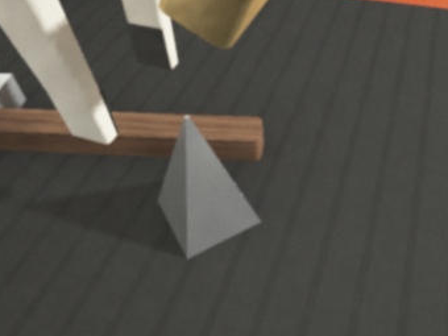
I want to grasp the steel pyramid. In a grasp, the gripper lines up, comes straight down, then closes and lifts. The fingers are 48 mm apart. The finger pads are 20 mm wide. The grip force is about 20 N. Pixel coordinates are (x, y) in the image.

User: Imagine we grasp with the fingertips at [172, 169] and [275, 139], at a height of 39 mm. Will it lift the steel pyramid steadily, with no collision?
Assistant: Yes
